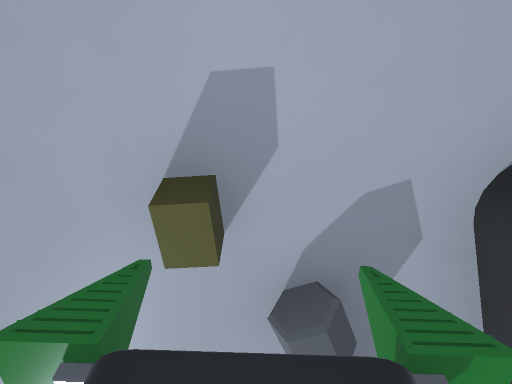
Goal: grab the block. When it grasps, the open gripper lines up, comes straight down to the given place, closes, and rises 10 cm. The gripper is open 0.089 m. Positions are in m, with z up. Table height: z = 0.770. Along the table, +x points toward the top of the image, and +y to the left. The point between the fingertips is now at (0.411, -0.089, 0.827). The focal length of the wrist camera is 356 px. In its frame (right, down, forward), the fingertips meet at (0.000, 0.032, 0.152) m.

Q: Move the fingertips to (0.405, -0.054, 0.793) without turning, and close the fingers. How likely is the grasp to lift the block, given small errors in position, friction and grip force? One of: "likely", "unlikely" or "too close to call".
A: likely

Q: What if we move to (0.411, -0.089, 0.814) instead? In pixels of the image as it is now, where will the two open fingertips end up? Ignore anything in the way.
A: (159, 244) and (352, 250)

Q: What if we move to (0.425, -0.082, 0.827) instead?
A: (129, 238) and (346, 244)
